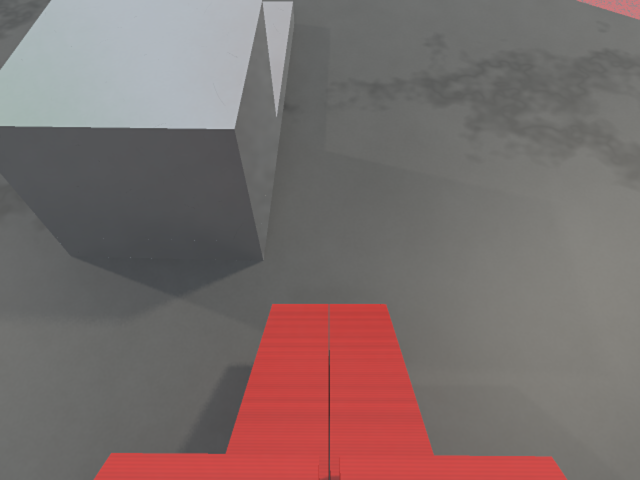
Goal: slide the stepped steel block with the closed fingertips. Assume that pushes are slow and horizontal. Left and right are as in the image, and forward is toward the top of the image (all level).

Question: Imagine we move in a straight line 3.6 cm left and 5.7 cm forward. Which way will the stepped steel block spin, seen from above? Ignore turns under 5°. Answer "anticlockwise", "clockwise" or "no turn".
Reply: no turn

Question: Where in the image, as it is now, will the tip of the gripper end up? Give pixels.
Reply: [207, 169]

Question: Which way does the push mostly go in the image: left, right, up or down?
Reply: up
